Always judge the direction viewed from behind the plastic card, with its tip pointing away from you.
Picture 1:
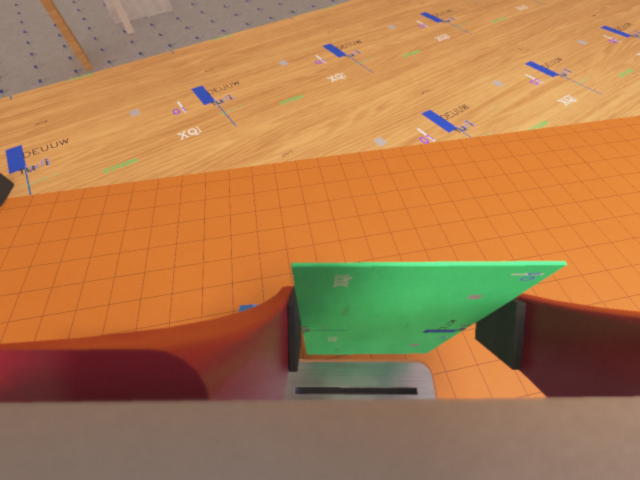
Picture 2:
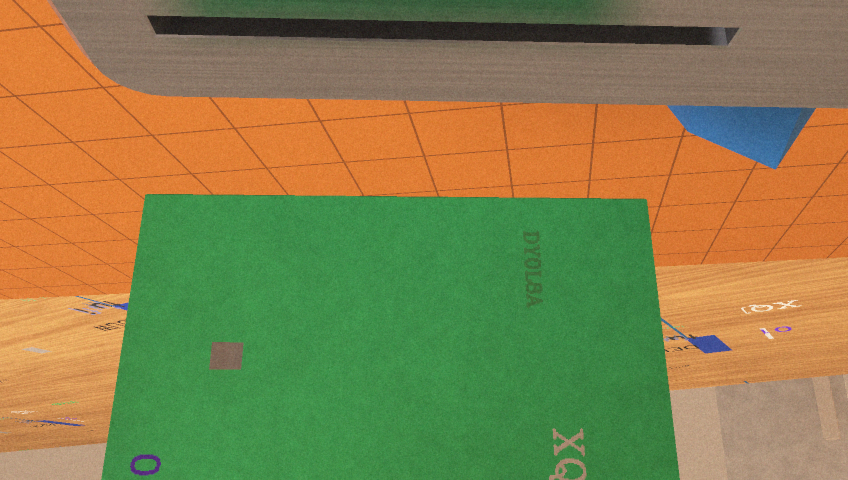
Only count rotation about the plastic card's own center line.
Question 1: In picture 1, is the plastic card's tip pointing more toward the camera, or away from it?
Away
